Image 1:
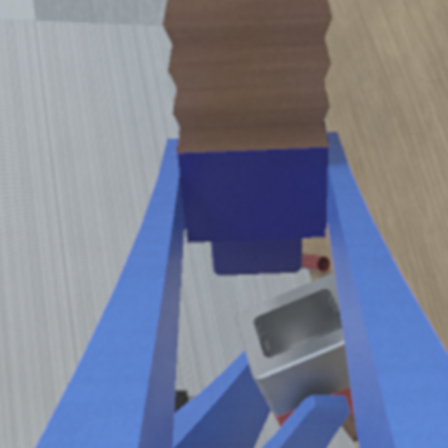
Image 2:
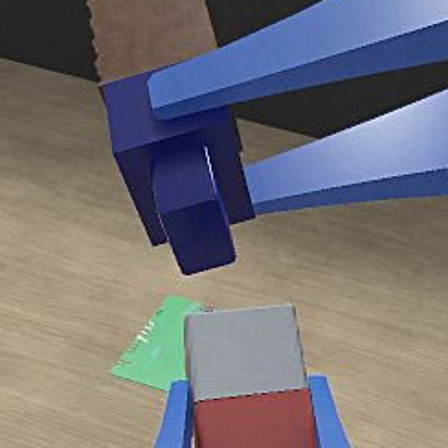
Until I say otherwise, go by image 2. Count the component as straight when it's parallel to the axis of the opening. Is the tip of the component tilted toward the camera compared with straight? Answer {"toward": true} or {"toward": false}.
{"toward": true}
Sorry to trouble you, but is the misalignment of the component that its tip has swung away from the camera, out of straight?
No
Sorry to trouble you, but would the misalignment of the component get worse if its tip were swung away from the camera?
No
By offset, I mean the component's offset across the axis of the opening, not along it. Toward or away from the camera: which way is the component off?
Toward the camera
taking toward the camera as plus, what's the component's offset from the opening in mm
+2.6 mm
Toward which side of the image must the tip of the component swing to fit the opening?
Left
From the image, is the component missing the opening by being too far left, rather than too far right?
Yes
